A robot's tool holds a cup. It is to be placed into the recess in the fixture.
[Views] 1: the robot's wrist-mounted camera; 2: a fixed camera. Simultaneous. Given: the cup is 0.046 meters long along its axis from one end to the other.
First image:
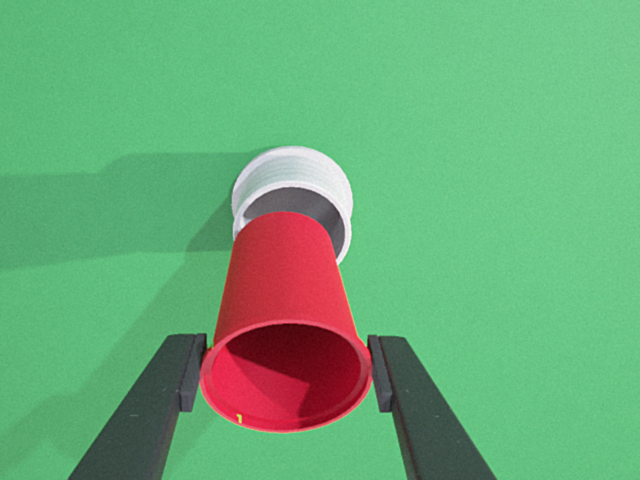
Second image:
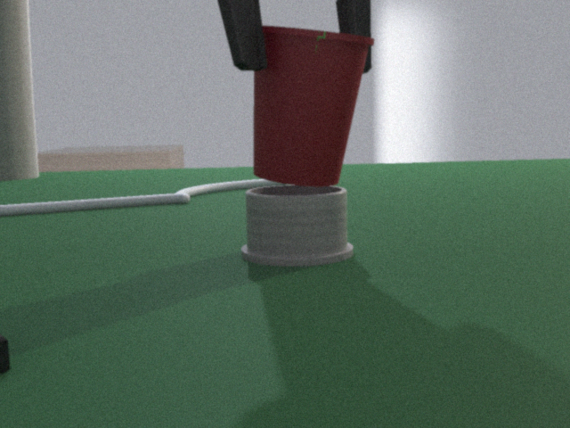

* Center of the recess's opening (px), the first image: (292, 235)
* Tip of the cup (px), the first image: (282, 252)
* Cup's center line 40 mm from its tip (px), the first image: (286, 359)
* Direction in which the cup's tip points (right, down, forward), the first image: [-0.07, -0.62, 0.78]
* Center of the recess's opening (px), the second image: (295, 190)
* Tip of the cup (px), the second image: (295, 177)
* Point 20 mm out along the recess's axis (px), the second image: (294, 130)
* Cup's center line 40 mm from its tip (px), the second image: (309, 53)
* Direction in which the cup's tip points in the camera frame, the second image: [-0.11, 0.97, 0.23]
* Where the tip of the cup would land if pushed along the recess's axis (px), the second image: (296, 191)
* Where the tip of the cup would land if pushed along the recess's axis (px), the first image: (282, 244)

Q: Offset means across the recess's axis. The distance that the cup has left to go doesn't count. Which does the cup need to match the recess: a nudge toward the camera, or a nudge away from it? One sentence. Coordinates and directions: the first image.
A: It needs a nudge toward the camera.

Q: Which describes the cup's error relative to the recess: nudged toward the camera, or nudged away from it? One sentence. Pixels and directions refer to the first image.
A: It's nudged away from the camera.

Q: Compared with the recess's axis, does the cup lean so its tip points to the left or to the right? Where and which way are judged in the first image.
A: Left

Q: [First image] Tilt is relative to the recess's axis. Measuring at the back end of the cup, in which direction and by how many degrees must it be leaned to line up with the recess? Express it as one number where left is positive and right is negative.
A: +2°

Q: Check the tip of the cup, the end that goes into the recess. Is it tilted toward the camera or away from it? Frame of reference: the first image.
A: Toward the camera

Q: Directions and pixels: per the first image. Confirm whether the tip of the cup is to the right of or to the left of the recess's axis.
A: Left

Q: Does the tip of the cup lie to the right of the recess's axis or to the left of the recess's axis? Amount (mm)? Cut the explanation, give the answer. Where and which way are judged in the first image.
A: Left, 2.6 mm

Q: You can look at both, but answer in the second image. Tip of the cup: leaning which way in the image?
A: Left

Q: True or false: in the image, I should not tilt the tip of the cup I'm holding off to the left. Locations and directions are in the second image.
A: True

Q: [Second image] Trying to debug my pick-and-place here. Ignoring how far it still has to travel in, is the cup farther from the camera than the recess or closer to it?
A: Closer
